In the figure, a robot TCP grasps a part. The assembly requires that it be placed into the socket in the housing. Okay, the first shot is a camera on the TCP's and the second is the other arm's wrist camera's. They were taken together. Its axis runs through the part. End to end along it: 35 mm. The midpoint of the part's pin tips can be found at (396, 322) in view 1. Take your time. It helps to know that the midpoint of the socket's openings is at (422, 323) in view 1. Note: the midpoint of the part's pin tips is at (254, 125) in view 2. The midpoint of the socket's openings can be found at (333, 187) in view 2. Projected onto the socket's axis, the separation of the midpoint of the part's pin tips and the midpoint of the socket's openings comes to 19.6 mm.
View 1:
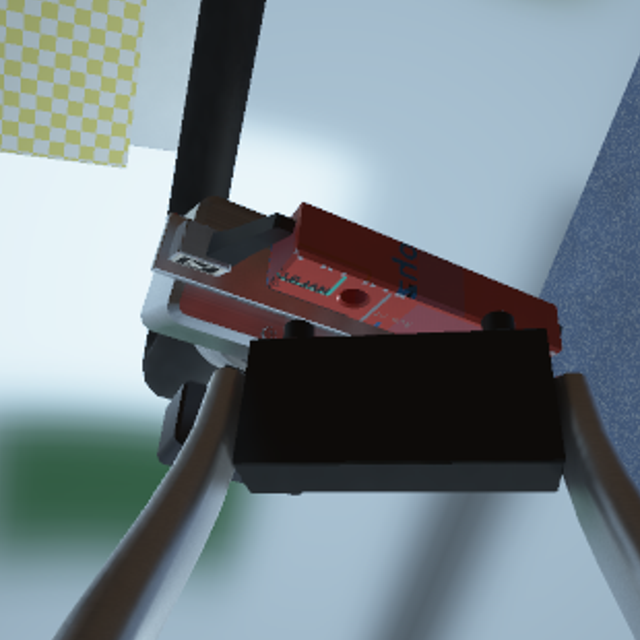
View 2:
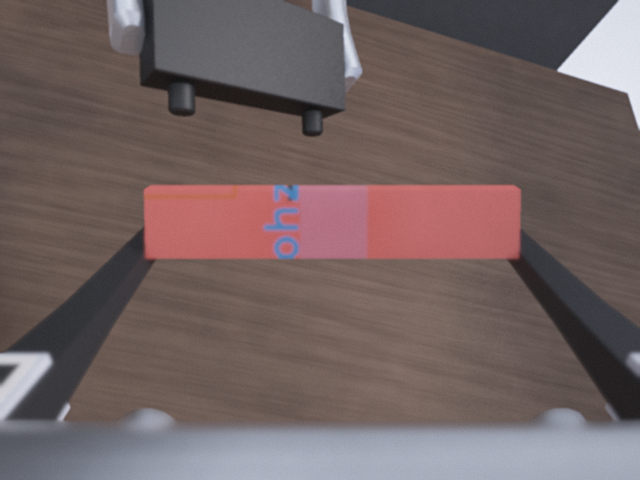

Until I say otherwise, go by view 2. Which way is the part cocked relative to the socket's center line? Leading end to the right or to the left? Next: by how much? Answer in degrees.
1° right
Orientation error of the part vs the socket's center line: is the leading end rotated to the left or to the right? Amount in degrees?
1° right
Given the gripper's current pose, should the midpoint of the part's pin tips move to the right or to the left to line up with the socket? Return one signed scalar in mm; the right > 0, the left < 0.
20.7
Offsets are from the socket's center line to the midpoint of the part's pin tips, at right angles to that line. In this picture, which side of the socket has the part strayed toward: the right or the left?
It has strayed toward the left.
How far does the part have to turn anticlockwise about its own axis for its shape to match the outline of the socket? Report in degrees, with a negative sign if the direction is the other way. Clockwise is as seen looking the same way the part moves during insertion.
-38
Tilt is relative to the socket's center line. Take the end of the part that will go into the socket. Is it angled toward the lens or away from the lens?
Toward the lens
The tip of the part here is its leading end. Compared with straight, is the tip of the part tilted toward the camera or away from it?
The tip is tilted 2° toward the camera.
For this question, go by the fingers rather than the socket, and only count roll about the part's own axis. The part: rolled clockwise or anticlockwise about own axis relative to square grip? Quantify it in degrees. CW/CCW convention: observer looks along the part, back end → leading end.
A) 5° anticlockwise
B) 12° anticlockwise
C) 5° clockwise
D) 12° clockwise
A
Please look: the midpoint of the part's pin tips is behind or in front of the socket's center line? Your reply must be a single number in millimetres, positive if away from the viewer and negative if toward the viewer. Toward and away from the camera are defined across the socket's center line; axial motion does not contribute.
23.8
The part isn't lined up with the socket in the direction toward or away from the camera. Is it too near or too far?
Too far
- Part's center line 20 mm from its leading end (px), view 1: (395, 405)
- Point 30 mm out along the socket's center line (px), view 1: (423, 428)
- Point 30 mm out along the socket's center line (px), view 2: (334, 59)
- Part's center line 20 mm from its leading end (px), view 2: (252, 56)
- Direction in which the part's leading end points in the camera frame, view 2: [0.02, 1.00, 0.01]
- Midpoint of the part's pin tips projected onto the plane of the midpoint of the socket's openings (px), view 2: (254, 193)
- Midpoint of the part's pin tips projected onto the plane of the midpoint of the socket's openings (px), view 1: (397, 250)
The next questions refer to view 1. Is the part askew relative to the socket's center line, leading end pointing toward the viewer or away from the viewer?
Away
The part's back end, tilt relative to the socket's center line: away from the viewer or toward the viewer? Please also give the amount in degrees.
3° toward
